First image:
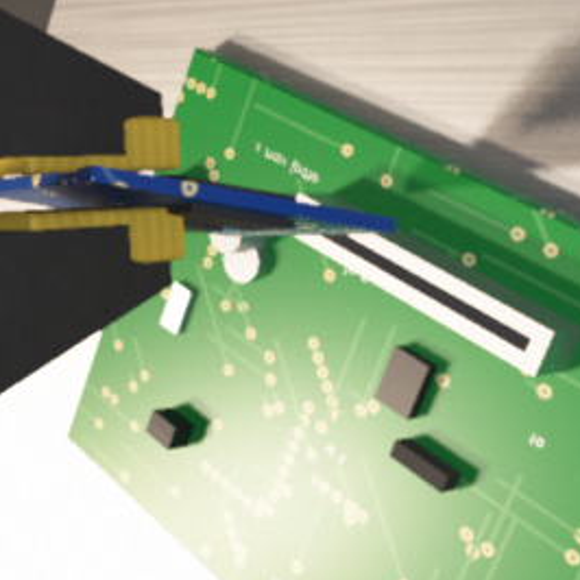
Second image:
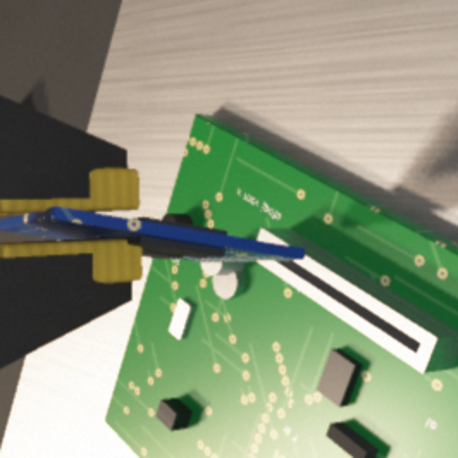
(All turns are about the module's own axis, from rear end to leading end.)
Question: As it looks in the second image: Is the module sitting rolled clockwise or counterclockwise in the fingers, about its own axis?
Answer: counterclockwise
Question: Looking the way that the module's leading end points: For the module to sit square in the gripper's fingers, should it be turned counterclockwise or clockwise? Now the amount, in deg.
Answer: clockwise, 2°
